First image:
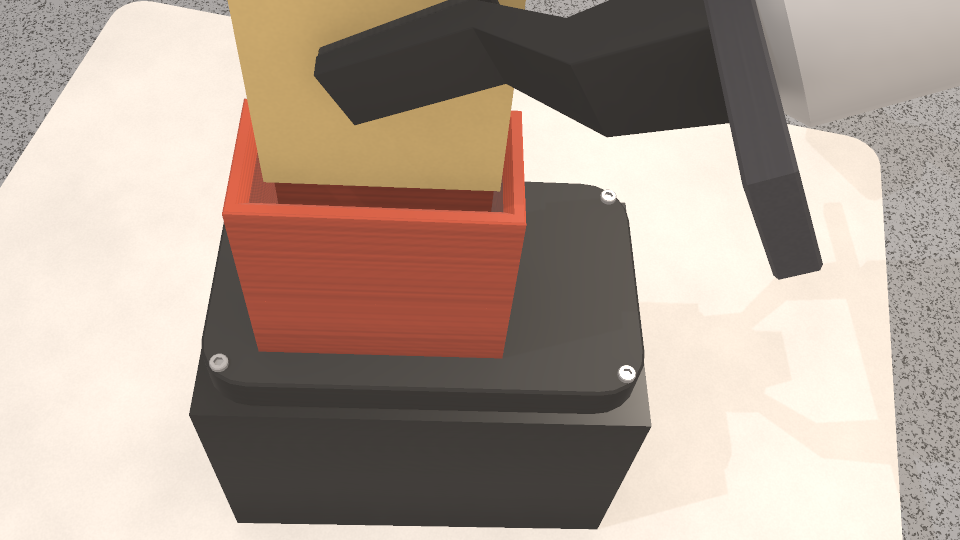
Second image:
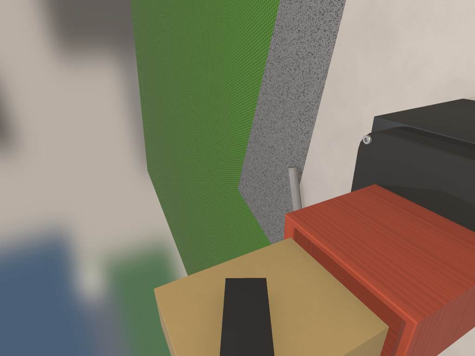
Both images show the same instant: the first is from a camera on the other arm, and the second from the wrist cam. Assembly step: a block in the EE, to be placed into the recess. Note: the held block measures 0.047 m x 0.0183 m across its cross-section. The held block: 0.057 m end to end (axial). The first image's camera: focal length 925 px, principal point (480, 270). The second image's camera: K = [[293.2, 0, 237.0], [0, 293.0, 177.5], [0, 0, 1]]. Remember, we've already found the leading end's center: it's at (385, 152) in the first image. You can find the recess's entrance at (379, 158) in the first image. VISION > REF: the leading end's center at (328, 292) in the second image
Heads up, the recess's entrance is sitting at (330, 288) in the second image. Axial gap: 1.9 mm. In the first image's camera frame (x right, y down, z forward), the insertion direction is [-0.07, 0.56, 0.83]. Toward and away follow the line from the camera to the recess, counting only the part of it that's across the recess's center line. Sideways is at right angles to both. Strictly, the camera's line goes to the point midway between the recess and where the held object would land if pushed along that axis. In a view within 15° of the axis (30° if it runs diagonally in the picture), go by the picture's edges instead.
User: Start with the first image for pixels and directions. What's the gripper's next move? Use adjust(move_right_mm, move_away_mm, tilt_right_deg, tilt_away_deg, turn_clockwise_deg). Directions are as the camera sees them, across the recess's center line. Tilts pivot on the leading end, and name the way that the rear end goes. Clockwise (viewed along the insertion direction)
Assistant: adjust(-1.1, 0.1, 0, 0, 0)
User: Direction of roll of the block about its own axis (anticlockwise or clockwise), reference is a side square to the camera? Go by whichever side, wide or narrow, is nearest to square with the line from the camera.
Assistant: clockwise
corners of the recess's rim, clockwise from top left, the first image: (261, 113), (502, 123), (504, 206), (247, 196)
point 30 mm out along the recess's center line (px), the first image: (376, 48)
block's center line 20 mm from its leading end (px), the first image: (383, 81)
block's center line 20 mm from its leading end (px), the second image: (283, 314)
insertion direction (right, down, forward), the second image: [0.89, -0.23, 0.40]
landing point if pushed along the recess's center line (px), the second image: (332, 290)
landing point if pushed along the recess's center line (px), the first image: (385, 158)
